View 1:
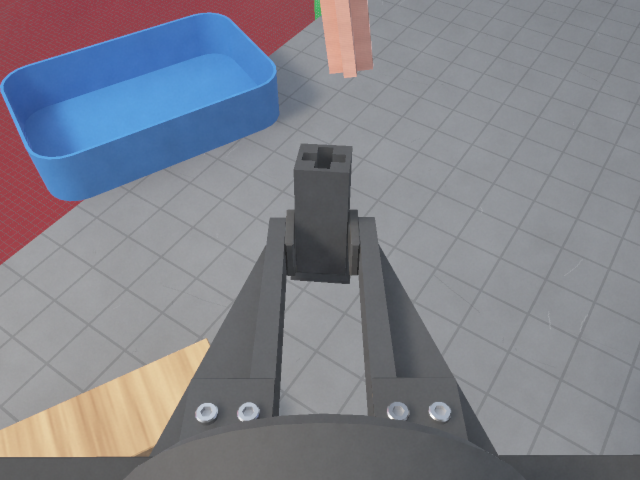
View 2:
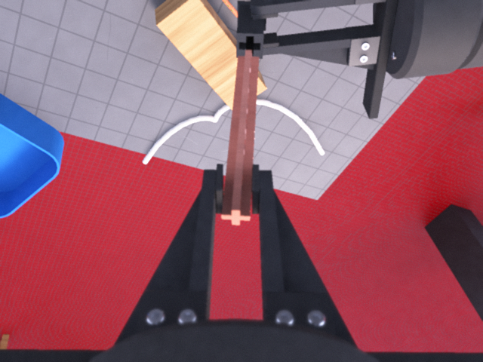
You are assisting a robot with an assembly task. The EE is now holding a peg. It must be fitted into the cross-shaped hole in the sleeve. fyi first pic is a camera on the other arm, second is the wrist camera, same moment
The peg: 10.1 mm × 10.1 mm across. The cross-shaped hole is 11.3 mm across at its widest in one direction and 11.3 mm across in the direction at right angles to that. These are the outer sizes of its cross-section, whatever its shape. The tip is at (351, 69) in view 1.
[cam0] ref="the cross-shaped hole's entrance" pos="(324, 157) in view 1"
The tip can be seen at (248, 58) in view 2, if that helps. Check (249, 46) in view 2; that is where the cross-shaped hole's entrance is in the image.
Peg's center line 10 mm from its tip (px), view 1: (346, 25)
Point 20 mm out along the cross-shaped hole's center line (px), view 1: (324, 83)
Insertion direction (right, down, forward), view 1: [0.00, 0.79, 0.61]
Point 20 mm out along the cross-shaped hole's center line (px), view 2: (248, 66)
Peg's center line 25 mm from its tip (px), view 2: (245, 95)
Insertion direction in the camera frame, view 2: [0.05, -0.72, 0.69]
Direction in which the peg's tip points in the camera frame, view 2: [0.06, -0.81, 0.58]
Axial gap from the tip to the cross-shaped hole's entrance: 23.7 mm
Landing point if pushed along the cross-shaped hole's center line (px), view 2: (250, 34)
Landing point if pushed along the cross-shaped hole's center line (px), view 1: (348, 158)
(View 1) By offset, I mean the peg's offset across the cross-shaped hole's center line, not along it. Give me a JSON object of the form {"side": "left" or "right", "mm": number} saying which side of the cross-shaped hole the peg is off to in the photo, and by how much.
{"side": "right", "mm": 6.3}
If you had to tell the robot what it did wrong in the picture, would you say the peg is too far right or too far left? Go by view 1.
I'd say it's too far right.
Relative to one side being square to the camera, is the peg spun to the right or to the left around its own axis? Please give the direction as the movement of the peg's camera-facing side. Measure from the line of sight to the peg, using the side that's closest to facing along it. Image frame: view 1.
Left
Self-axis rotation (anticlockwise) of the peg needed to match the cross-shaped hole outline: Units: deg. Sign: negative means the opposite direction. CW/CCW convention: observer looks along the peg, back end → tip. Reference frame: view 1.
0.0
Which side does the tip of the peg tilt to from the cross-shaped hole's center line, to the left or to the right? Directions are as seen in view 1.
Right
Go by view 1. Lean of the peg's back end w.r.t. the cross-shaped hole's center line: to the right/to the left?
Left
